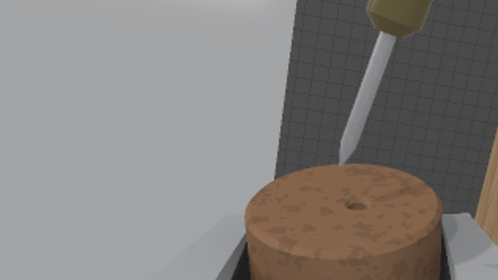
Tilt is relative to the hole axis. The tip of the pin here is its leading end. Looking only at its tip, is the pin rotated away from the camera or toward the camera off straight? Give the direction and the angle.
Toward the camera, 6°
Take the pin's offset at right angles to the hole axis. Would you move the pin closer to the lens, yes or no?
No
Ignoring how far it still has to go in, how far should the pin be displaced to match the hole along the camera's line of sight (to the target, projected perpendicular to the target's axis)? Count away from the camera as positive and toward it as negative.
+3.3 mm
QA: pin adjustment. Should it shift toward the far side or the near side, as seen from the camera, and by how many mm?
Far side, 3.3 mm
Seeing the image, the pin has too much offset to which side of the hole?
The left
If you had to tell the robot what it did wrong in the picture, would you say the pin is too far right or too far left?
I'd say it's too far left.
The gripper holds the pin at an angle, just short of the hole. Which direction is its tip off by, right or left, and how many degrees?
Left, 21 degrees
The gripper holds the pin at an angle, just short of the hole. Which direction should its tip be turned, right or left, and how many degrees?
Right, 21 degrees
